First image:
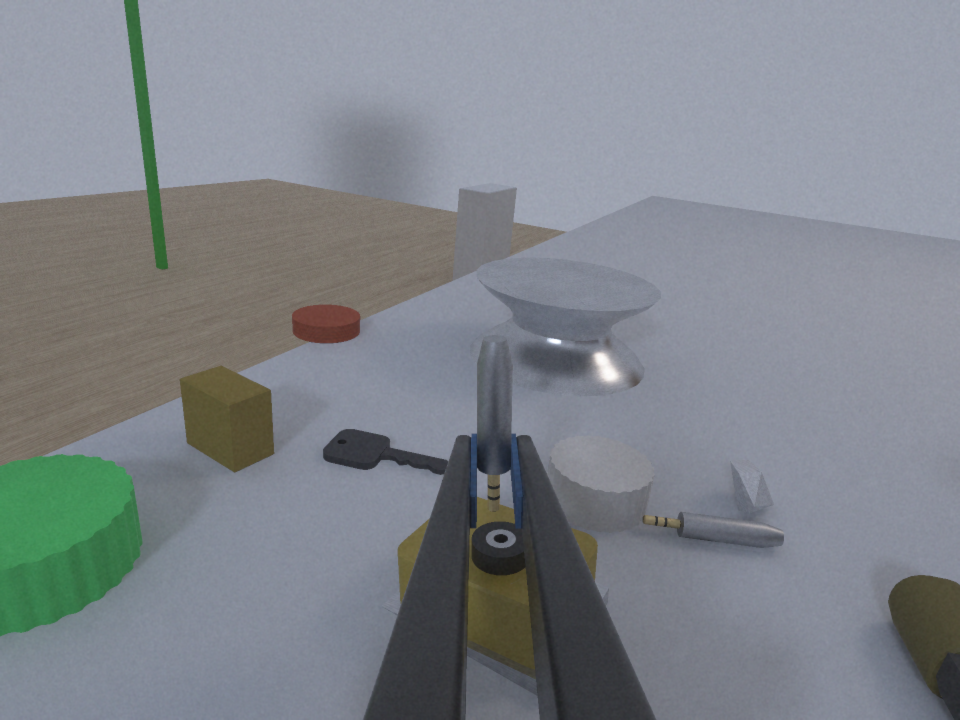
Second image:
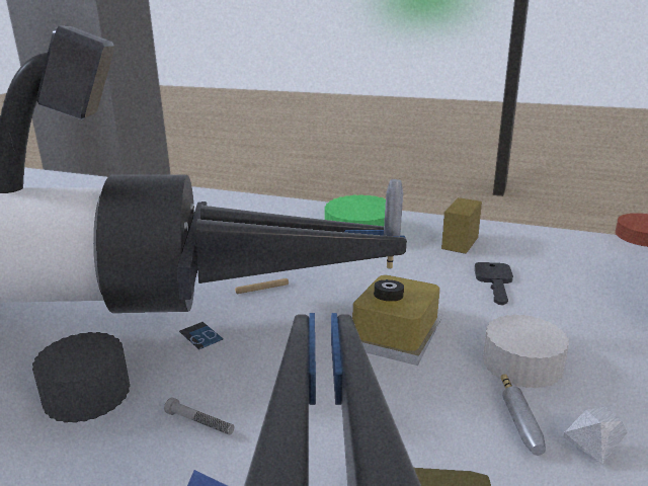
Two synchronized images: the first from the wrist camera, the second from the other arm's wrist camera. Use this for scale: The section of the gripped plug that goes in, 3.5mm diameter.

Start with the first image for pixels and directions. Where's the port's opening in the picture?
(500, 538)
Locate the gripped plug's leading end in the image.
(493, 509)
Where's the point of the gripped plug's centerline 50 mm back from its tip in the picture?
(494, 343)
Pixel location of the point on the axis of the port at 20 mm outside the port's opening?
(501, 478)
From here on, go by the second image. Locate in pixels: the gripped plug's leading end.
(389, 268)
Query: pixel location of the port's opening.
(389, 285)
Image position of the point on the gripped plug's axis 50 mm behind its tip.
(395, 182)
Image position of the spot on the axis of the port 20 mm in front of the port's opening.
(391, 252)
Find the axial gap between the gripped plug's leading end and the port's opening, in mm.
9.8 mm
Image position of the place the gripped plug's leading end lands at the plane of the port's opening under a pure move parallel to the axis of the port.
(388, 283)
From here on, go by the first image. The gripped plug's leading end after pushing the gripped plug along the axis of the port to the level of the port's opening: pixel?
(493, 538)
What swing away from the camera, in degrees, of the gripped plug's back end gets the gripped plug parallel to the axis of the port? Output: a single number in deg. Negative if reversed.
0
